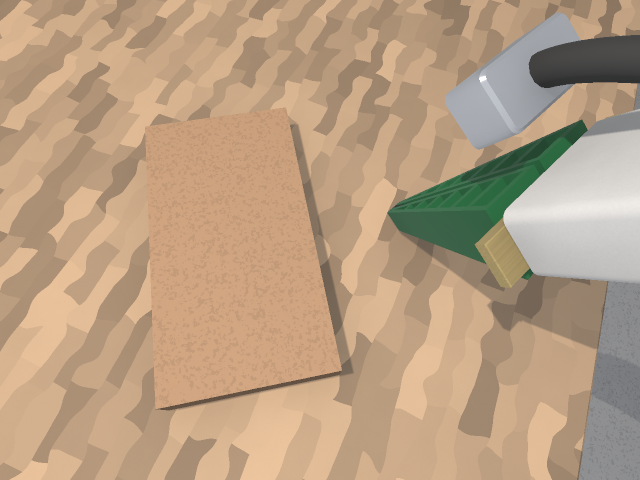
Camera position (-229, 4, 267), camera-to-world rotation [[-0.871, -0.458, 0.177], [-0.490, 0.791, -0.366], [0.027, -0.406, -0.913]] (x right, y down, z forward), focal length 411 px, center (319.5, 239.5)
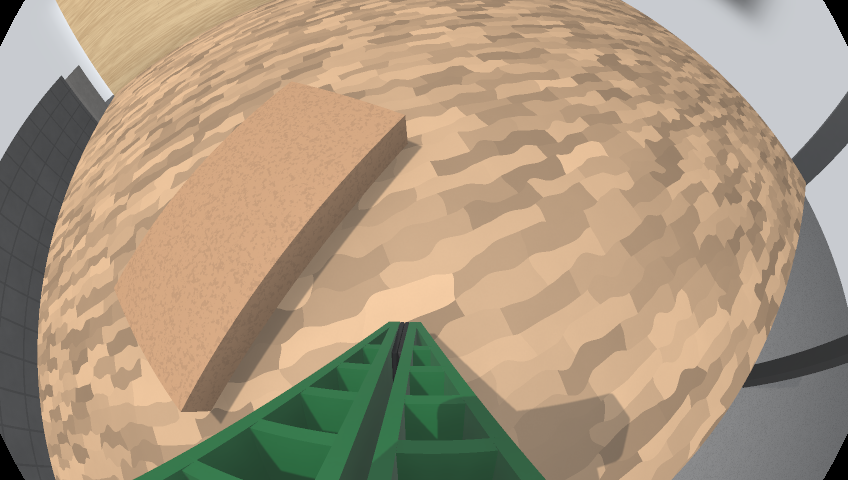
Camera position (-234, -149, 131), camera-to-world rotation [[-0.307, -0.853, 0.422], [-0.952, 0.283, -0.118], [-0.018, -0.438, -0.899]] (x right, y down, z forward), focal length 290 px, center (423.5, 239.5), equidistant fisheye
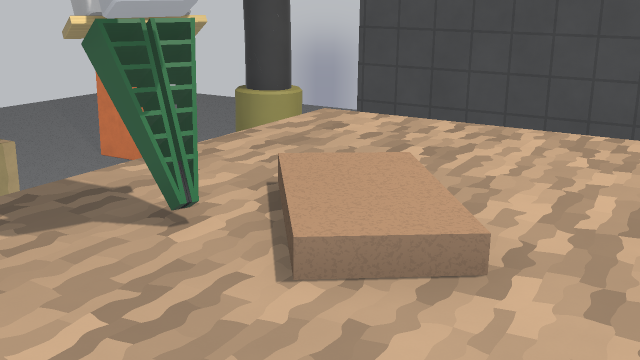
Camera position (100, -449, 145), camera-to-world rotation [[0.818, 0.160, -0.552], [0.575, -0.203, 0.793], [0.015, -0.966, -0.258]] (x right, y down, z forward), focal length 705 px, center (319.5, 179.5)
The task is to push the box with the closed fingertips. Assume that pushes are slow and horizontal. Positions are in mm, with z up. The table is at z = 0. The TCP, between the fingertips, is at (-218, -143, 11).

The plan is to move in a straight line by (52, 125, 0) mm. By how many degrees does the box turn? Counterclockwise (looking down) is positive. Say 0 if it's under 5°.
-33

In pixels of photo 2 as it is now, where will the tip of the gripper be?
(174, 294)

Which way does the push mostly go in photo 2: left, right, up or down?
left

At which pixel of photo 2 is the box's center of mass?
(238, 214)

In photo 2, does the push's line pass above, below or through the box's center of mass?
Below it
